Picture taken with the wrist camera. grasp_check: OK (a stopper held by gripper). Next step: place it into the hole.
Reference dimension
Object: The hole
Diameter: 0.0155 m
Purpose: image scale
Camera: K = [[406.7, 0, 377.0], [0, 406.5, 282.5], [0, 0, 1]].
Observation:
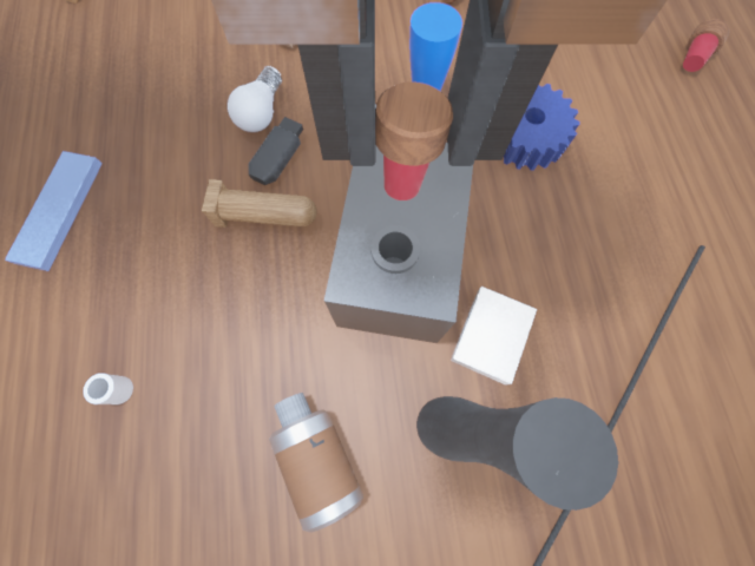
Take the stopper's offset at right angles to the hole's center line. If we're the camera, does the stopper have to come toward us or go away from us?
toward us
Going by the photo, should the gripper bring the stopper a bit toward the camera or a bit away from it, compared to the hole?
A bit toward the camera, 3.3 mm.
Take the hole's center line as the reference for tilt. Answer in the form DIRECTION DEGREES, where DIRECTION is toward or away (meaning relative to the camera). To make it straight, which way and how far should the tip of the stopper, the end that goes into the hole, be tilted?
away 9
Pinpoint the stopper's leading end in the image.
(401,186)
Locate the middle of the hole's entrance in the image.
(395,247)
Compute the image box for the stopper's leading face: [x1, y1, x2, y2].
[383, 172, 419, 200]
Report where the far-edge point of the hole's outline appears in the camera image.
(397,231)
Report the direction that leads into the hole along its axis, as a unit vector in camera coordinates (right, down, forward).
[0.00, 0.30, 0.95]
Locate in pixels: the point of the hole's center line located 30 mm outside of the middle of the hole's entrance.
(399,217)
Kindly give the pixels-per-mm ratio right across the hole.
2.2
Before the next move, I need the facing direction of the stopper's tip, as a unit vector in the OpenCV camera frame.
[-0.06, 0.44, 0.90]
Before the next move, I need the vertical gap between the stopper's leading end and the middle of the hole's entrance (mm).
46.6 mm
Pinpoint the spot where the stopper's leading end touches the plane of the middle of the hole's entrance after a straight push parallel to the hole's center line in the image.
(395,240)
